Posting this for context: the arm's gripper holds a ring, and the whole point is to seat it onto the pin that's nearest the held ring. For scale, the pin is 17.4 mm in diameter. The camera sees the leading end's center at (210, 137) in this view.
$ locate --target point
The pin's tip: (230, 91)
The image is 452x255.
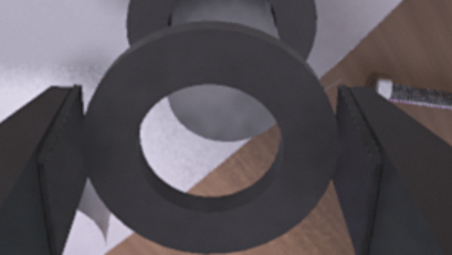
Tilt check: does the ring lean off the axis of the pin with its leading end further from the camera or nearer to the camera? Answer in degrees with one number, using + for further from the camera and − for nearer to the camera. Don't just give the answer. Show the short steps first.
If it were straight, the ring would be seen about 35° from end-on
It's seen about 25° from end-on
Its back end leans 35 - 25 = 10° nearer to the camera, so its leading end points further from the camera
Answer: +10
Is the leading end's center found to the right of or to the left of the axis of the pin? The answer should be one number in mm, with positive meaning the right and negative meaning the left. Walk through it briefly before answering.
Leading end at (210, 137), pin at (230, 91)
Gap along the axis ≈ 5.8 mm
Pushed straight on, it lands at (208, 114)
Its miss has a component of 23.0 px to the left
Scale that way ≈ 7.19 px/mm
Offset = 23.0 / 7.19 = 3.2 mm
Answer: -3.2
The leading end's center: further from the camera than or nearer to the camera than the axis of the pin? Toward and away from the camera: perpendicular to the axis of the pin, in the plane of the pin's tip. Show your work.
Leading end at (210, 137), pin at (230, 91)
Gap along the axis ≈ 5.8 mm
Pushed straight on, it lands at (208, 114)
Its miss has a component of 21.0 px further from the camera
Scale that way ≈ 6.0 px/mm
Offset = 21.0 / 6.0 = 3.5 mm
Answer: further
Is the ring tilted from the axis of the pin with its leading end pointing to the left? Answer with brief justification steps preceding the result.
Leading end at (210, 137)
10 mm back along its center line: (208, 173)
If it were straight, that would be at (212, 184)
The difference has a component of 3.1 px to the left
At about 8.51 px/mm, that's 3.1 / 8.51 = 0.4 mm
Its back end leans asin(0.4 / 10) = 2° that way, so its leading end points to the right
Answer: no
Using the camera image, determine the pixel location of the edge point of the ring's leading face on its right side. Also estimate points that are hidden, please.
(332, 126)
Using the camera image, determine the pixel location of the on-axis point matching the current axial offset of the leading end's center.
(232, 113)
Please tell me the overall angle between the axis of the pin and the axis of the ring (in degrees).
10
